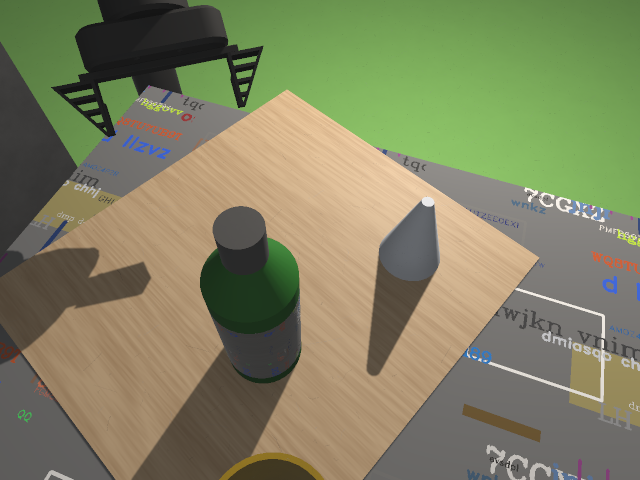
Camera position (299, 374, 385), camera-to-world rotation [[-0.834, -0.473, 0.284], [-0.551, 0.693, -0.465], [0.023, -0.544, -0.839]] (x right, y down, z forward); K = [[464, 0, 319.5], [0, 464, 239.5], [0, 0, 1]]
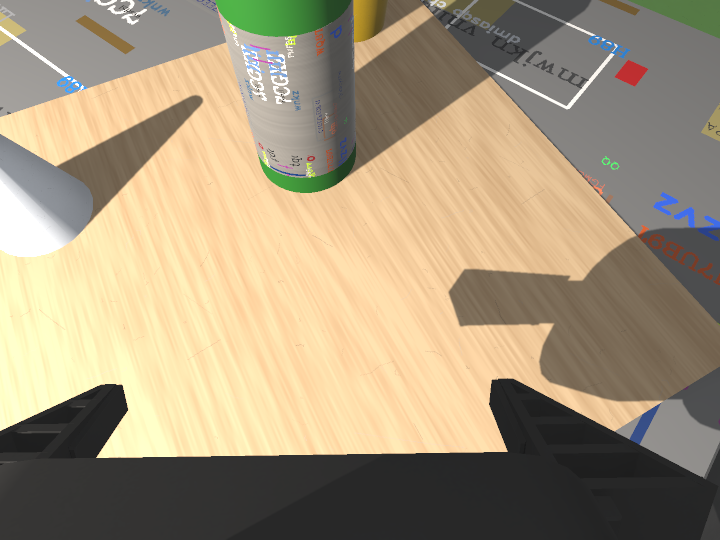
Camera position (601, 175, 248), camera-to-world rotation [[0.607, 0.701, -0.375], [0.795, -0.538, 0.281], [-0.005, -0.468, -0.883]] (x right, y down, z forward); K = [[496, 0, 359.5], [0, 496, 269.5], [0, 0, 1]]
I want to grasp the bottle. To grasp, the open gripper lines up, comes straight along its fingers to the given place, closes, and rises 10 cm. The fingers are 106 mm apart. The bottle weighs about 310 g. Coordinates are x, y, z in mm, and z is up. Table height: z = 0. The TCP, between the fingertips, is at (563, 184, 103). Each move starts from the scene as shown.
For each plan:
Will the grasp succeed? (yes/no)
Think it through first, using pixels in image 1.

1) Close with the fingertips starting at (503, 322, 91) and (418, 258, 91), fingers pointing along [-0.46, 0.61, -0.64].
Open fingertips: (111, 278) and (261, 272)
Their height above the table: 91 mm
Way in: a finger hits the bottle at (261, 254).
Answer: no

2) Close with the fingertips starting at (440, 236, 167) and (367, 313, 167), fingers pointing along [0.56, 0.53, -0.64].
Open fingertips: (245, 169) and (264, 328)
Their height above the table: 167 mm
Way in: clear.
The fingers overlap it by 13 mm from their tips.
Width at the pads: 26 mm
Once gripped, the pads press on it about 20° from head-on.
Weight: about 310 g
Center of mass: (257, 311)
The pads can hold that.
Answer: yes

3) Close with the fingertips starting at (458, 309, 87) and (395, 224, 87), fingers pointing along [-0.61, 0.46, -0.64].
Open fingertips: (173, 299) and (315, 257)
Their height above the table: 87 mm
Way in: clear.
The fingers overlap it by 15 mm from their tips.
They meet a corner or a slope.
That's too steep for friction to hold.
Answer: no
